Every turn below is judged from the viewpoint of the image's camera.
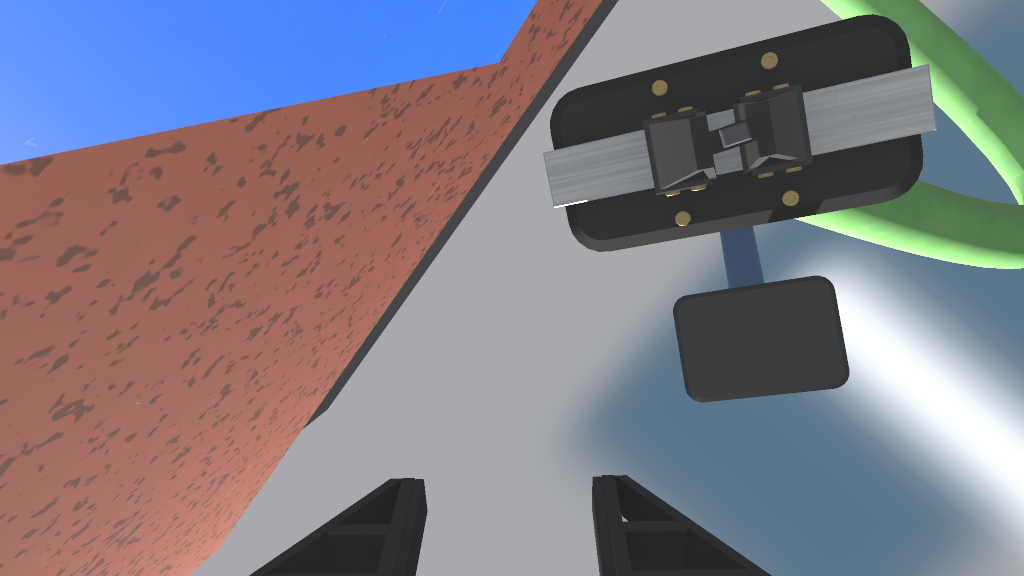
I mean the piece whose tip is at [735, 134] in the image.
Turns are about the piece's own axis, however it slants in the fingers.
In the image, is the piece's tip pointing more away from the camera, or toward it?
Toward

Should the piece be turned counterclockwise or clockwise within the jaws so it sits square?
Clockwise
